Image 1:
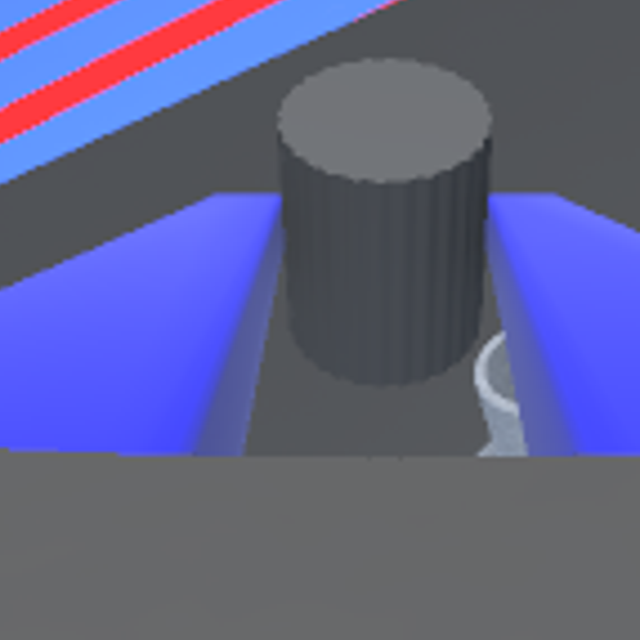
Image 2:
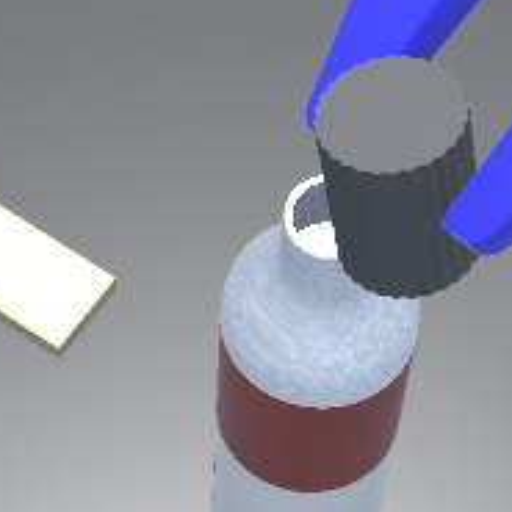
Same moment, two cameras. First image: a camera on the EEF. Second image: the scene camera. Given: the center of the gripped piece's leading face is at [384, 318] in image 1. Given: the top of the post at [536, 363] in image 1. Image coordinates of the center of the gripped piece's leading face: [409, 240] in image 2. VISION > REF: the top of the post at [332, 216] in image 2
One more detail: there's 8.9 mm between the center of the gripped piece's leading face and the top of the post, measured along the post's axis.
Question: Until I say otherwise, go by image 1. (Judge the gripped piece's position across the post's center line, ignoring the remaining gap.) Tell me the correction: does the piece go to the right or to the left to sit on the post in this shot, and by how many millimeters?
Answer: To the right, 11.1 millimeters
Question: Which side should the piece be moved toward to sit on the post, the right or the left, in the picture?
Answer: right
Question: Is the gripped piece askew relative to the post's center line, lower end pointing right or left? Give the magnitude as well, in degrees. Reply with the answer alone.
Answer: 14 degrees left
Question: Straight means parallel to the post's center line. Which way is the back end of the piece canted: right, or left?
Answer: It's canted right.
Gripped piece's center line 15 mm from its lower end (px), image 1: [384, 173]
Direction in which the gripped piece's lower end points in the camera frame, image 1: [0.00, 0.83, 0.56]
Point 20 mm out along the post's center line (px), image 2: [343, 120]
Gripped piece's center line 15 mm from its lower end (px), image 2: [396, 148]
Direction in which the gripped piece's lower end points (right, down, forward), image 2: [0.15, 0.53, 0.83]
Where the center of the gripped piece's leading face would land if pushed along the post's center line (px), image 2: [402, 280]
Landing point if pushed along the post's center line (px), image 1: [410, 388]
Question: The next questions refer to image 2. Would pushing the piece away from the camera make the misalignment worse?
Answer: No
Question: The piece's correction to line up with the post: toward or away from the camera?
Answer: Away
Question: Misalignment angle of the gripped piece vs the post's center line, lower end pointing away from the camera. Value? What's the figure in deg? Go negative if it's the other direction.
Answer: -8
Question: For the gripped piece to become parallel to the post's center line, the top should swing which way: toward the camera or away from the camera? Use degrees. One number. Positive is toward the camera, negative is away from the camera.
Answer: +8
